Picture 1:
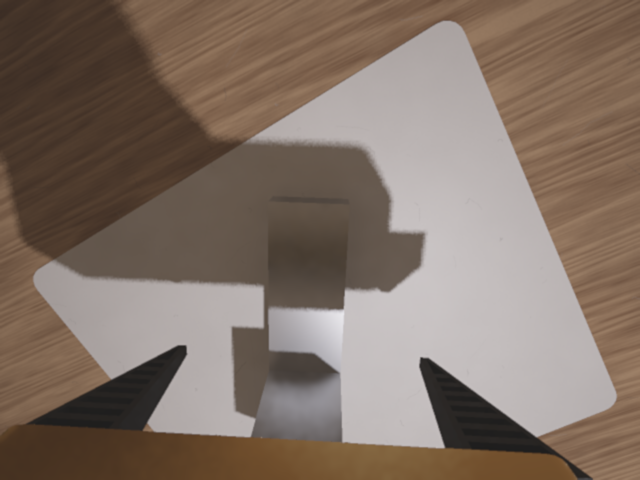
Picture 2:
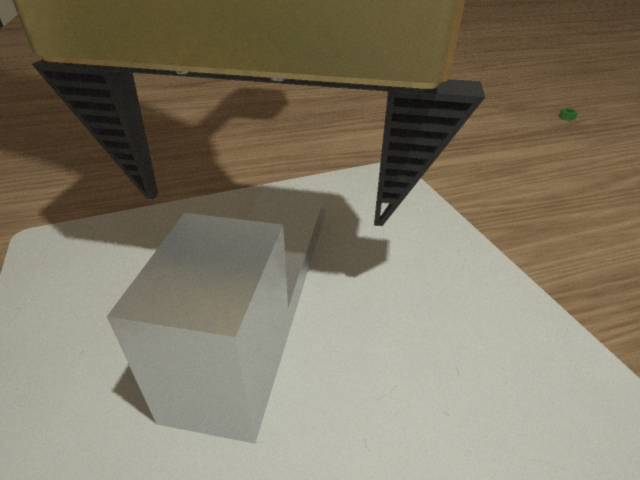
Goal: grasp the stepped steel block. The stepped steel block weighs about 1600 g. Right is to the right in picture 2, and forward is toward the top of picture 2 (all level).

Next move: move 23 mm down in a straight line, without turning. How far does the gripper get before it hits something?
All the way
